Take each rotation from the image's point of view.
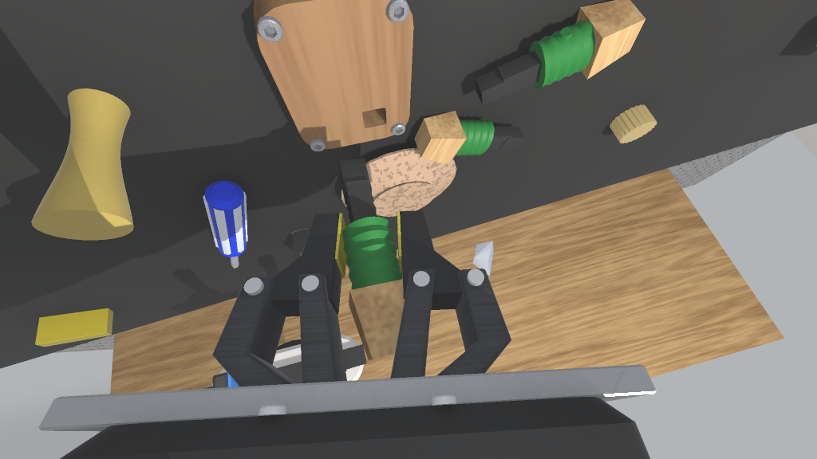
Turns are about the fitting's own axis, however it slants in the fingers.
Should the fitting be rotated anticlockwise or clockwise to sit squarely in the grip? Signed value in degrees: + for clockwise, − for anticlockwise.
-10.0
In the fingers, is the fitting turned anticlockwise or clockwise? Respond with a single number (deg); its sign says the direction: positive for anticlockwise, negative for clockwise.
-10.0
